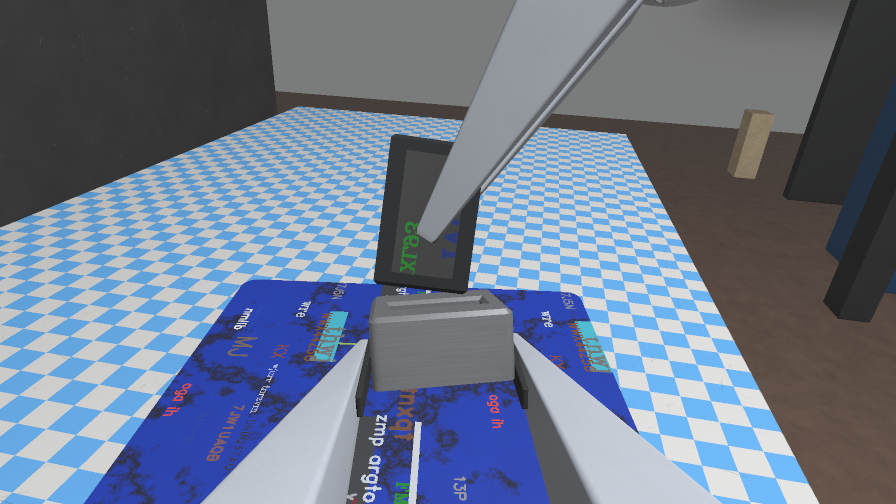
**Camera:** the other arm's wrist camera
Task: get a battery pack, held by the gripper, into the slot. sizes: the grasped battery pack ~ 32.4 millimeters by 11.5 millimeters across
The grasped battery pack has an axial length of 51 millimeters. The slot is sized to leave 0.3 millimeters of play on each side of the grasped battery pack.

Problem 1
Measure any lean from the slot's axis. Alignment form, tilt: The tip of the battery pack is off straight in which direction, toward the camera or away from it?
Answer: The tip is off straight by 2° toward the camera.
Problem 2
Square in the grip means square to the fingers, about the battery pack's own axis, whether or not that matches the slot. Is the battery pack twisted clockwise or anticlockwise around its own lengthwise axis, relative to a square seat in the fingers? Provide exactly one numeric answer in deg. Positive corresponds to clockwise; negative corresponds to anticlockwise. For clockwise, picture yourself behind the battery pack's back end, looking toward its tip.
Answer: -10
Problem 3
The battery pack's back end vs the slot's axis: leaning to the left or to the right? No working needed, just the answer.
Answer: Right
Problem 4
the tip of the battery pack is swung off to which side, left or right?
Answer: left
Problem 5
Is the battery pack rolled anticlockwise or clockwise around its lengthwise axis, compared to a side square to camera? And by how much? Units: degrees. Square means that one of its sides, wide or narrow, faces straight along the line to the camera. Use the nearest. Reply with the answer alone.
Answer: Anticlockwise, 2°
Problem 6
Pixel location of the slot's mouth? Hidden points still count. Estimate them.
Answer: (436, 302)
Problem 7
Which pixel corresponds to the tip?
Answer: (419, 287)
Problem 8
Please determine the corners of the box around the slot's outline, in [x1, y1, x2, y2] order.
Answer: [389, 296, 485, 309]
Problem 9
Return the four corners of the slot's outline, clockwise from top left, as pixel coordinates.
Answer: (389, 302), (479, 296), (485, 302), (389, 309)
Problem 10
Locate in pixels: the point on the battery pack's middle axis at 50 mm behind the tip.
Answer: (437, 146)
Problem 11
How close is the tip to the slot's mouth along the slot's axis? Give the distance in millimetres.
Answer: 5.8 mm
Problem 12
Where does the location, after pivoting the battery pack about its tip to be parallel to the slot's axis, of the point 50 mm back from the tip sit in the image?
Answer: (412, 144)
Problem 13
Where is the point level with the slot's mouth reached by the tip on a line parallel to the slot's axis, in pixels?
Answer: (420, 303)
